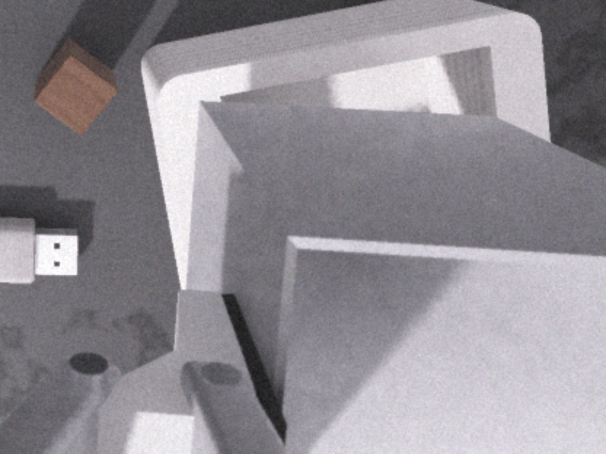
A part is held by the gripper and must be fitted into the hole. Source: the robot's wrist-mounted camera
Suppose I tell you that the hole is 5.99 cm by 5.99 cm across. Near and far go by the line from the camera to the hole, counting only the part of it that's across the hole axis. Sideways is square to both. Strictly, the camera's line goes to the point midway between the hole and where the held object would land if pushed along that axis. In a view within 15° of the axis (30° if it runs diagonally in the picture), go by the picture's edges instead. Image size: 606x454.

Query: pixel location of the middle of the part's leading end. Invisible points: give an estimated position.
[329, 242]

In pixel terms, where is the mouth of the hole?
[369, 195]

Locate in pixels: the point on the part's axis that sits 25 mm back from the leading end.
[375, 301]

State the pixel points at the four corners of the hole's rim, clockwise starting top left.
[219, 96], [490, 45], [513, 290], [258, 332]

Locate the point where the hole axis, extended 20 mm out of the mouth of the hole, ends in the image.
[409, 234]

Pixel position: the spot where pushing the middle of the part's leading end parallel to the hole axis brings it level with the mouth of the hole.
[301, 206]

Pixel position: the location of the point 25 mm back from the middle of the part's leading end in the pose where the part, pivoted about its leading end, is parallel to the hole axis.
[380, 308]

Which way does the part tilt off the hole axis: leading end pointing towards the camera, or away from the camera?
away

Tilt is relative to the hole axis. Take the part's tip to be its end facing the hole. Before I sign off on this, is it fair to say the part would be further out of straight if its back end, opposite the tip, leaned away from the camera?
No

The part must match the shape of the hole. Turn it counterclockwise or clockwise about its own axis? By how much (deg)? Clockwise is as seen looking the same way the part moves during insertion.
14 deg counterclockwise

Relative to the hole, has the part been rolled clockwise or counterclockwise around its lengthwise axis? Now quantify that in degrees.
14 deg clockwise
